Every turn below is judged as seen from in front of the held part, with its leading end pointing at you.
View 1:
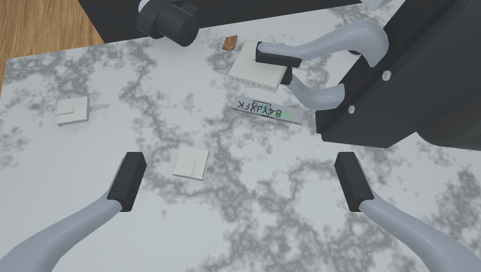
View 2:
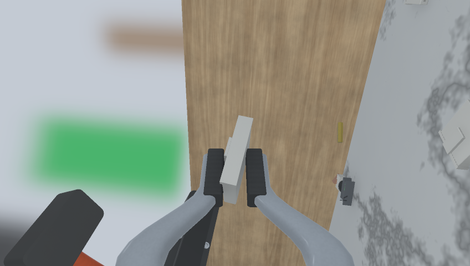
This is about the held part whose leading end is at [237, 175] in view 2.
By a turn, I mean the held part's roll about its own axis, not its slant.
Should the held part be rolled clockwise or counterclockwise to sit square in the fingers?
clockwise
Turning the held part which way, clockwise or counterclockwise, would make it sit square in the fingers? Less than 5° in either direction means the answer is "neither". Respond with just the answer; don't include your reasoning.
clockwise
